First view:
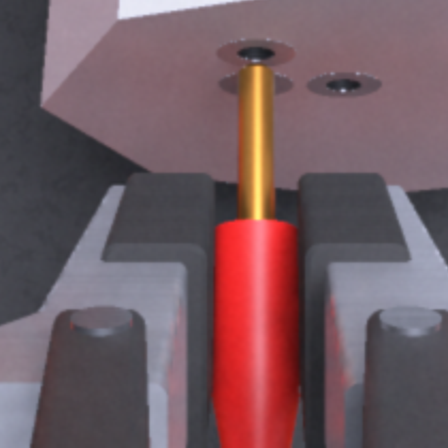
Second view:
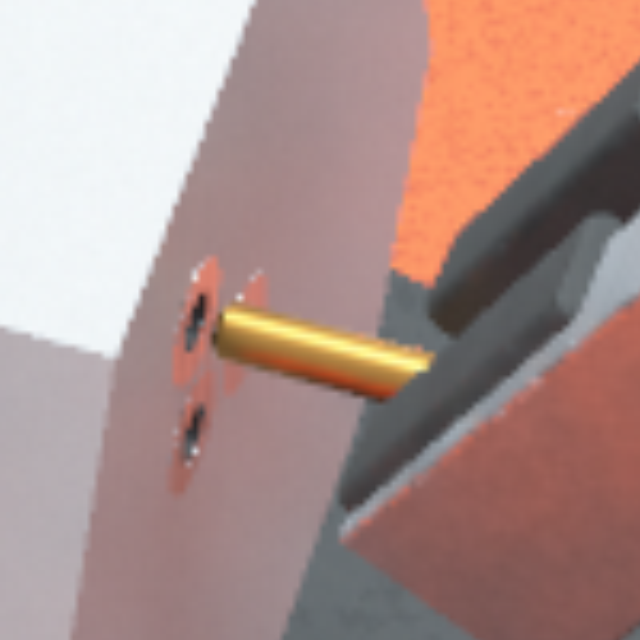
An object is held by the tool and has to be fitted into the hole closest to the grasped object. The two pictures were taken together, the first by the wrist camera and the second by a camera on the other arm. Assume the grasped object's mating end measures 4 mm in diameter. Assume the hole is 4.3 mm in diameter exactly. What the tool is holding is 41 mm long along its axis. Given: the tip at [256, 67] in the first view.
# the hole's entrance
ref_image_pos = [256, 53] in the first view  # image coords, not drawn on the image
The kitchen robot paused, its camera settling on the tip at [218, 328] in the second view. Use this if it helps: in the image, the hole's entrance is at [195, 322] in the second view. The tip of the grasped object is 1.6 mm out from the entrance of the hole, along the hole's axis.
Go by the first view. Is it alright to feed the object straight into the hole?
Yes. It's lined up and straight, so push it straight in.
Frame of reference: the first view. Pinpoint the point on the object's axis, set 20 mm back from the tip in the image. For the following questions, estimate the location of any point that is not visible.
[256, 249]
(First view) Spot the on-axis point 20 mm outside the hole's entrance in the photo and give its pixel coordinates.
[254, 234]
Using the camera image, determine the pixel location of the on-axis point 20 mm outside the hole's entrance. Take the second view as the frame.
[484, 400]
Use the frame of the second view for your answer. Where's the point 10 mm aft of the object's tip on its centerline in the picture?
[362, 366]
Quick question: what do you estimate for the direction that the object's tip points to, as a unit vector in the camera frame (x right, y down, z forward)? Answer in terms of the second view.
[-0.95, -0.25, 0.21]
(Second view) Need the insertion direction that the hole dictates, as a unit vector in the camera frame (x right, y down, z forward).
[-0.94, -0.25, 0.21]
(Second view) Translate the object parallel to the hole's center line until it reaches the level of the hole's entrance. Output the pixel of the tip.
[195, 322]
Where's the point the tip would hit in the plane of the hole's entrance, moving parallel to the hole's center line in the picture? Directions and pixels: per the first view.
[256, 53]
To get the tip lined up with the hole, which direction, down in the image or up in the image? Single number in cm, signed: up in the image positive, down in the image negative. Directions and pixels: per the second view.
0.0
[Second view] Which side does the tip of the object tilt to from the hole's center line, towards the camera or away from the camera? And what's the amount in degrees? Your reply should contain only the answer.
0°
